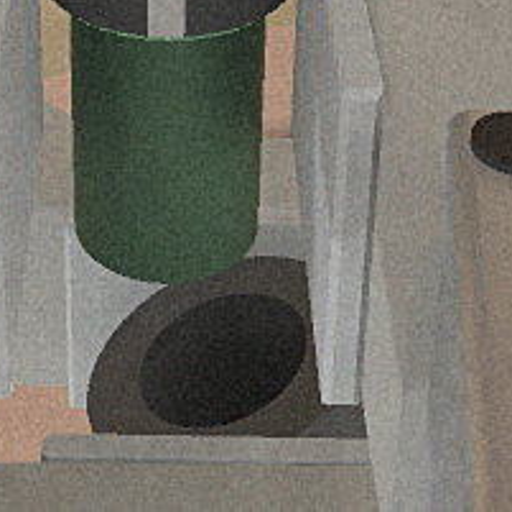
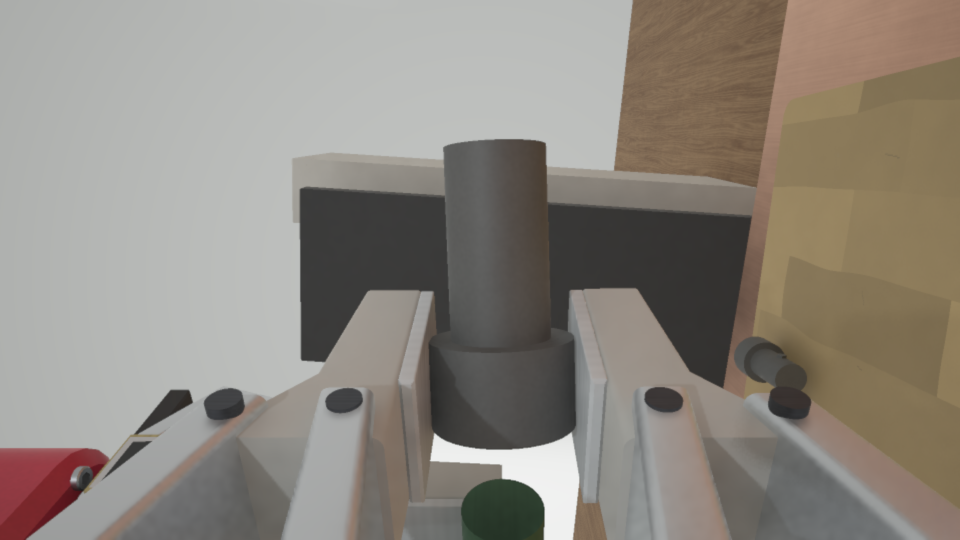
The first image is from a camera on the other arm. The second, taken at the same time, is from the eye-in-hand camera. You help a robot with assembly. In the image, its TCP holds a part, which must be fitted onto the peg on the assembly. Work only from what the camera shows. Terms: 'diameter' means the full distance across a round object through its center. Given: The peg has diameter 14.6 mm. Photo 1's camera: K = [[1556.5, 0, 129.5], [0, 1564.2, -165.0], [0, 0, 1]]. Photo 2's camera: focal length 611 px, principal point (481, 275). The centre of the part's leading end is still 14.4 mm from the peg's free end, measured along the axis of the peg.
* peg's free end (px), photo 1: (166, 219)
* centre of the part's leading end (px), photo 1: (222, 357)
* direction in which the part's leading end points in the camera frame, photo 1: [-0.35, -0.86, -0.38]
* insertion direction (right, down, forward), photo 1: [0.00, -0.90, -0.43]
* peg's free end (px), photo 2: (503, 508)
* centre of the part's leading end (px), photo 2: (503, 424)
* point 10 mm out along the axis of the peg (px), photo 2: (502, 463)
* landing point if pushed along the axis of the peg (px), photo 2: (504, 488)
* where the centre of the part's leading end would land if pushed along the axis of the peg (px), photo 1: (226, 218)
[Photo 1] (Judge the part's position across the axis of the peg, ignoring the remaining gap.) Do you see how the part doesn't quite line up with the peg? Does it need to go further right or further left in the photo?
It needs to go further left.
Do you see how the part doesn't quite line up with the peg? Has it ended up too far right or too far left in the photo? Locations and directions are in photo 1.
It's ended up too far right.
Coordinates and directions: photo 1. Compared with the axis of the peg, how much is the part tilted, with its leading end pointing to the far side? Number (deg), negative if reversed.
1
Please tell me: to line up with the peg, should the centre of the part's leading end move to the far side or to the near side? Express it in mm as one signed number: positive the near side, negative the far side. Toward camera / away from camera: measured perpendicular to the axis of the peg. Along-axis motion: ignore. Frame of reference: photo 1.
0.4
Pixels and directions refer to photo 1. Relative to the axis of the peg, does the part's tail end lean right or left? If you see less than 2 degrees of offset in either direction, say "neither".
right
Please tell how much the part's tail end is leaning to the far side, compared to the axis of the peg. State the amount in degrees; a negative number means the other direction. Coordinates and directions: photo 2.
20
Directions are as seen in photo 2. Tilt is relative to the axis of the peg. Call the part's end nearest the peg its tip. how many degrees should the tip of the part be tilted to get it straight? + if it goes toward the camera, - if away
-20°
